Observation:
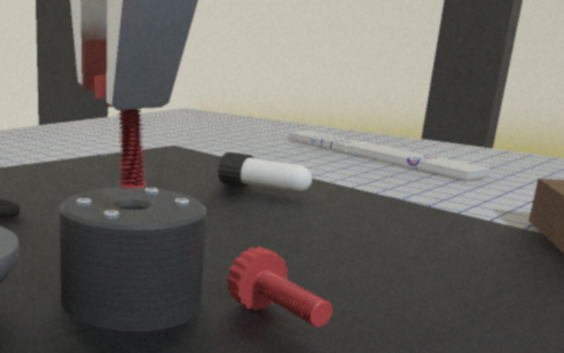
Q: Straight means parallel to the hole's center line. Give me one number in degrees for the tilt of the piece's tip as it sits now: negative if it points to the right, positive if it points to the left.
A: -4°
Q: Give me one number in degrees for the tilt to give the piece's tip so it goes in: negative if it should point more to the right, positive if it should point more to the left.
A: +4°
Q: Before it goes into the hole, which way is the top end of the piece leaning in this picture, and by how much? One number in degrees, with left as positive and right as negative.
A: 4°
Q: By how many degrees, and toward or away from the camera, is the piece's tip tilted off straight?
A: 9 degrees, toward the camera.
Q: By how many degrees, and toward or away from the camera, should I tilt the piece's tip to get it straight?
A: 9 degrees, away from the camera.
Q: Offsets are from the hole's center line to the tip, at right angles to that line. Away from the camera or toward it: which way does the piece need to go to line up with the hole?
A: away
